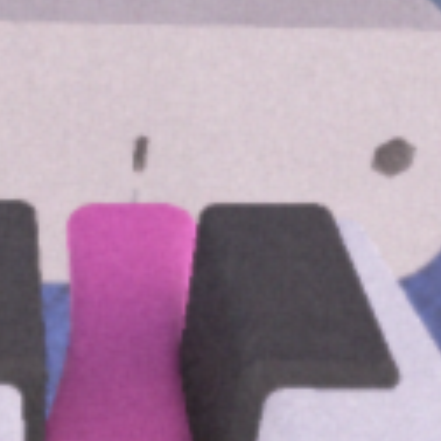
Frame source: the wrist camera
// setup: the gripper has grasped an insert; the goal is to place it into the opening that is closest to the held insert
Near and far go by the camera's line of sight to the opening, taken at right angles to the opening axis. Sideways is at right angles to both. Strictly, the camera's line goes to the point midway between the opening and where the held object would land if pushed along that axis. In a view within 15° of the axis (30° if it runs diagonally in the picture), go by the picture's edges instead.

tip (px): (135, 205)
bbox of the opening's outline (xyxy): [132, 136, 148, 172]
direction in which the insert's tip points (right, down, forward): [0.16, -0.47, 0.87]
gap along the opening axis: 17 mm
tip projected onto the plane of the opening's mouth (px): (100, 113)

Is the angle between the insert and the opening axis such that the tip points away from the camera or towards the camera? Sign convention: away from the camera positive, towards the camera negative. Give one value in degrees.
6

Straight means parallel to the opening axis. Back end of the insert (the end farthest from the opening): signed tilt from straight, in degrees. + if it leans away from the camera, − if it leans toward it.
-6°

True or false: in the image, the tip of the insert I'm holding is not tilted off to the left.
True

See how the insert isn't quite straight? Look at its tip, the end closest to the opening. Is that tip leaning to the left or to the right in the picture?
Right

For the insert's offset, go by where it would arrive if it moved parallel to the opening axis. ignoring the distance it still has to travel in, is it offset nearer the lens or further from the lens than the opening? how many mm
nearer the lens, 6 mm

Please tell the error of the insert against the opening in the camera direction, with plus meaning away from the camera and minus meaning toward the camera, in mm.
-6 mm
